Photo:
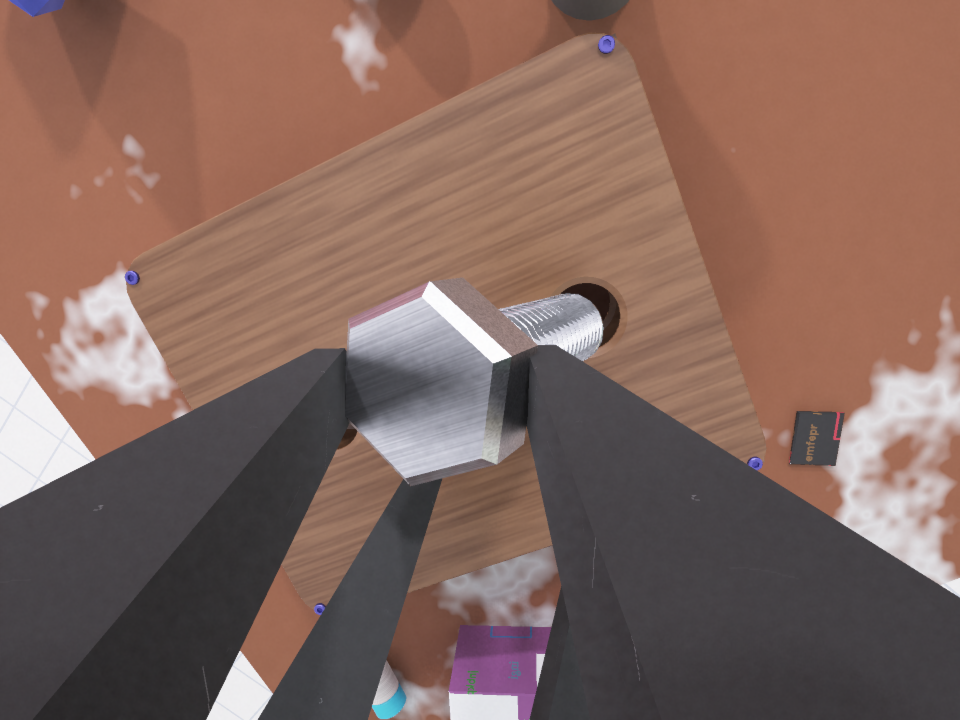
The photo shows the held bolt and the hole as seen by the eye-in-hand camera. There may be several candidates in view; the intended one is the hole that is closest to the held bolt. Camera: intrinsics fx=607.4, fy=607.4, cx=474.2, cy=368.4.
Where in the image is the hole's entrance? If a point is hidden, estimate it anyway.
[585, 318]
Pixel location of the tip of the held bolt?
[570, 327]
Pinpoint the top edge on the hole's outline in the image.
[587, 283]
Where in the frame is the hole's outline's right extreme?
[620, 318]
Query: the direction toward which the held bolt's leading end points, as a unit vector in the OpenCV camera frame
[0.46, -0.19, 0.87]
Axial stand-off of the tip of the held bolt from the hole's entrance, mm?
Unclear when looking along the axis: roughly 2 to 21 mm. A look from the side would help.
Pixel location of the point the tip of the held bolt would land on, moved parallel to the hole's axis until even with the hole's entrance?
[567, 317]
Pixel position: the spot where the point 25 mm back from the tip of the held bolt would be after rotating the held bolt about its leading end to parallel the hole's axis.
[575, 349]
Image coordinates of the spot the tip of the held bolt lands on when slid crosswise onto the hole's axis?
[589, 328]
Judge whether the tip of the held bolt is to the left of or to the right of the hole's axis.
left
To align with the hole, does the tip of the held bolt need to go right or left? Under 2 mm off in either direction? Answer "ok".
right
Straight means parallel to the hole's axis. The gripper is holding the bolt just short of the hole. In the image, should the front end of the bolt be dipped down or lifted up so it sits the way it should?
up
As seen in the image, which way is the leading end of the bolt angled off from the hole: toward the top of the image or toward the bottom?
bottom
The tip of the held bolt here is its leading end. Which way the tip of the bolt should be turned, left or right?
It should be turned to the left.
